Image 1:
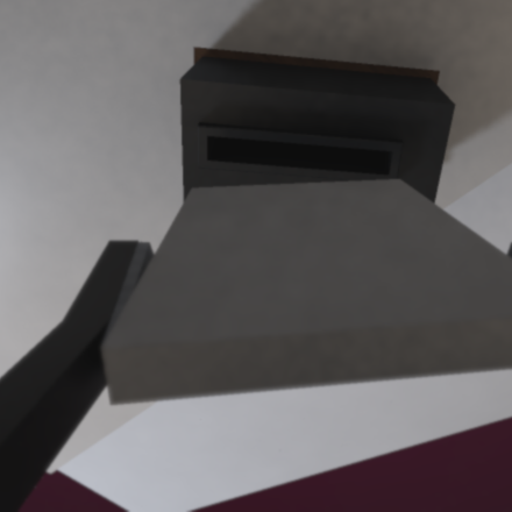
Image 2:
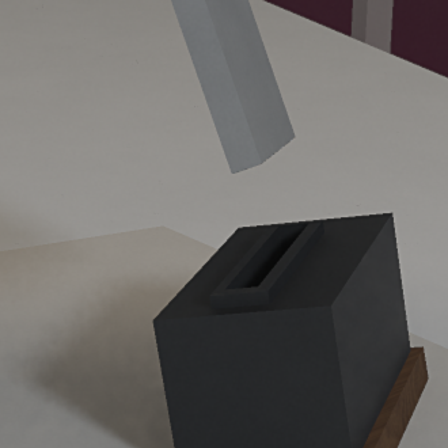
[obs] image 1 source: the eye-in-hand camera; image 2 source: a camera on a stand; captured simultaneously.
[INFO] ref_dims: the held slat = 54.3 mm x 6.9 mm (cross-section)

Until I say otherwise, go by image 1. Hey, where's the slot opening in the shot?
(300, 156)

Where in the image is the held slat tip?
(298, 196)

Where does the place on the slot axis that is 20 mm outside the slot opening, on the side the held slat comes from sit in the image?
(299, 181)

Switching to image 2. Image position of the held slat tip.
(265, 154)

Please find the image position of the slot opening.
(269, 254)

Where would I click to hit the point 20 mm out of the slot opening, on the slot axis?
(256, 170)

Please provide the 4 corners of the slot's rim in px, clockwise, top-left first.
(278, 226), (309, 223), (258, 286), (224, 289)

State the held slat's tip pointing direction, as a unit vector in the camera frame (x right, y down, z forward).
[0.34, 0.93, 0.14]

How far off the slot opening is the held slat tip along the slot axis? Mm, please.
23.4 mm

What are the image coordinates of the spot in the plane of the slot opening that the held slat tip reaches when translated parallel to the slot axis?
(280, 253)

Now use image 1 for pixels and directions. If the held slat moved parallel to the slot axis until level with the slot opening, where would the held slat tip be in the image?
(299, 164)

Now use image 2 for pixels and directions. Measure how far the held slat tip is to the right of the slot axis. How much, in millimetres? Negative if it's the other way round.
2.6

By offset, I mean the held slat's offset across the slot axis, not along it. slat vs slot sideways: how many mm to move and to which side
2.6 mm, left

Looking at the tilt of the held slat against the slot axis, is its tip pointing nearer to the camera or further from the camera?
Nearer

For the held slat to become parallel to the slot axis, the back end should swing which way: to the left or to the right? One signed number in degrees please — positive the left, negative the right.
-10.6

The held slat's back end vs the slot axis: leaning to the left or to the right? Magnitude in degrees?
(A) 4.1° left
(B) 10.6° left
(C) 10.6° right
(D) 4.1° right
B

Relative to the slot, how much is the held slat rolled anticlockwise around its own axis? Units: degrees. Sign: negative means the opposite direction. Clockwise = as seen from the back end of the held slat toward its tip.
5.8

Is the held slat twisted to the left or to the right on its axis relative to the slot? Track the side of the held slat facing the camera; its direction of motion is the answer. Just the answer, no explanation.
Right
